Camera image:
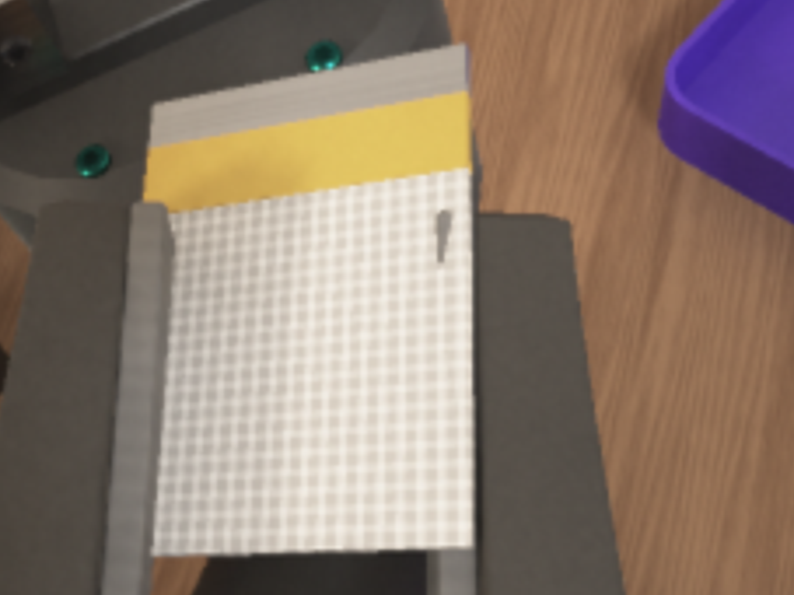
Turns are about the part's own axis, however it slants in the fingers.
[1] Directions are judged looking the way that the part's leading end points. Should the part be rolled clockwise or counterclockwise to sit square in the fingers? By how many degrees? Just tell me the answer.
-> clockwise, 22 degrees
